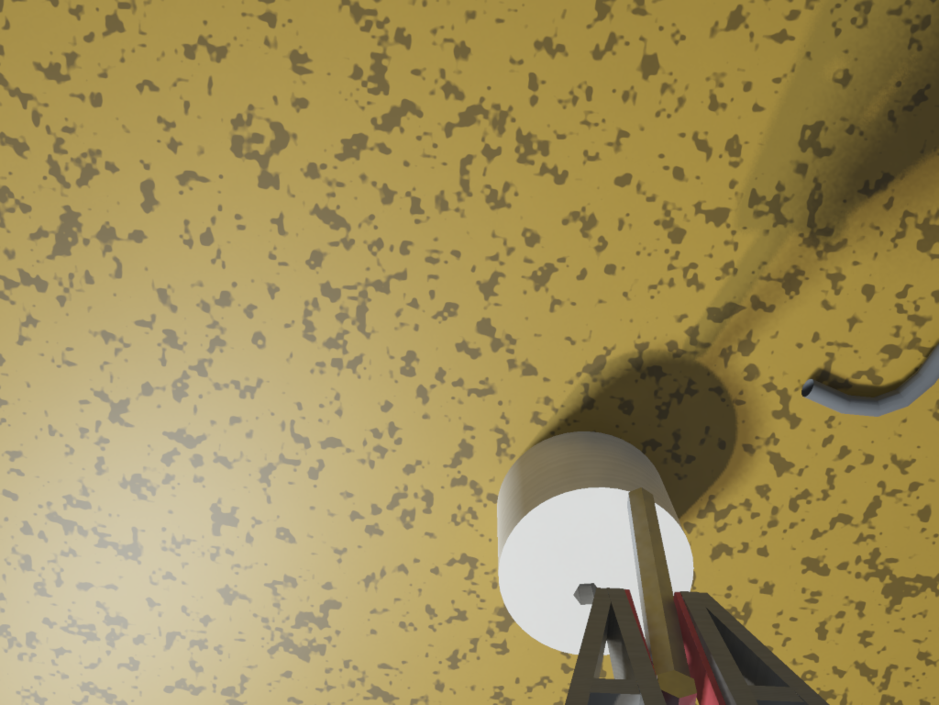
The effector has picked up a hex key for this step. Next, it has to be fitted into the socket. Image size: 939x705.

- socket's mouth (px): [587, 594]
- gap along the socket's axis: 2.0 mm
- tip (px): [639, 499]
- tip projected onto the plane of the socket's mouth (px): [638, 494]
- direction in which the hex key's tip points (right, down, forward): [0.12, -0.29, 0.95]
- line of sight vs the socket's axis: 35.1°
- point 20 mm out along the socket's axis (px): [600, 660]
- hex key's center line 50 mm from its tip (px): [669, 671]
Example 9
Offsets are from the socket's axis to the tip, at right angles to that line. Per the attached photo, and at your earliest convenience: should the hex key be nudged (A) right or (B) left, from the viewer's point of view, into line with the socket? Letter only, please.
B
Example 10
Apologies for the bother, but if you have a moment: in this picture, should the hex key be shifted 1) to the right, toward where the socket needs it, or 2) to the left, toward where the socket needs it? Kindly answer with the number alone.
2
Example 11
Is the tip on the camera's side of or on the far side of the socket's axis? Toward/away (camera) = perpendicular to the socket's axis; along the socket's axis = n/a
camera's side
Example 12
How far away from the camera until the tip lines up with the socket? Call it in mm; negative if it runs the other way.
19.1
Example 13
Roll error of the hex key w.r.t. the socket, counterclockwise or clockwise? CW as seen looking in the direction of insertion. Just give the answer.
counterclockwise
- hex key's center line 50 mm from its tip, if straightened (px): [705, 682]
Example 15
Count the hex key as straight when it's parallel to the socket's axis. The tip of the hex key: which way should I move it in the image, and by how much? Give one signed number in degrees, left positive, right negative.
4.9°
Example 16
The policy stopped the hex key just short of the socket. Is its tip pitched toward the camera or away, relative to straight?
Its tip is pitched away from the camera.
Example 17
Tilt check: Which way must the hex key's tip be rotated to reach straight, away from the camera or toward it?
The tip must be rotated 3.1° toward the camera.
